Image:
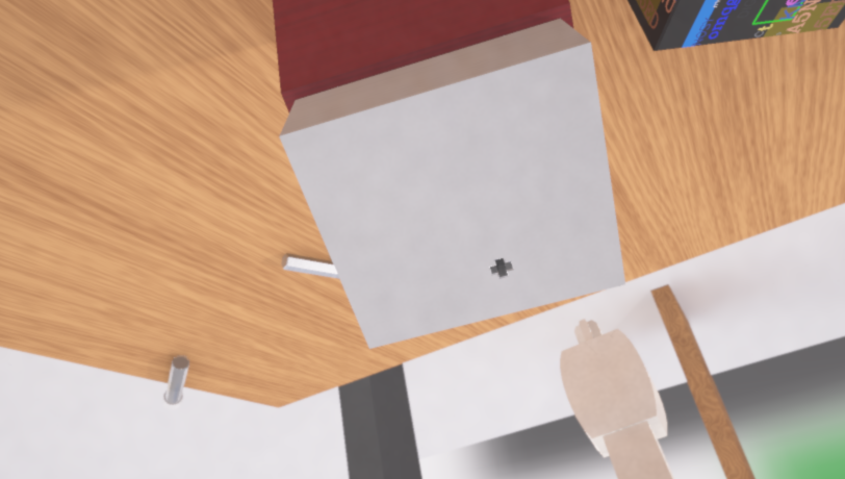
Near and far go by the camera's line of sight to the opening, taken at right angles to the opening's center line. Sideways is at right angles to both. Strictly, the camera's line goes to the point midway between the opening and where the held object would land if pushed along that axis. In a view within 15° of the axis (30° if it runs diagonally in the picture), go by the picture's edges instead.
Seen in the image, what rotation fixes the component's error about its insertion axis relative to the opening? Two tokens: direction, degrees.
clockwise 13

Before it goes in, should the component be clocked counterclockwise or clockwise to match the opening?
clockwise

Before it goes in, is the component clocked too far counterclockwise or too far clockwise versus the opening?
counterclockwise

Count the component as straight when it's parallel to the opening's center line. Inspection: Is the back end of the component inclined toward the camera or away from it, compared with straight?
The back end is inclined 9° away from the camera.

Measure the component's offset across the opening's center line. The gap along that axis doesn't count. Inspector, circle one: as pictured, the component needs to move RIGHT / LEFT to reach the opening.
Left

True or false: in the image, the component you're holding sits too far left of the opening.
False

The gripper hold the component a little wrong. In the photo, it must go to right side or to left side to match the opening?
Left side

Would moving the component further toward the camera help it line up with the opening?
No
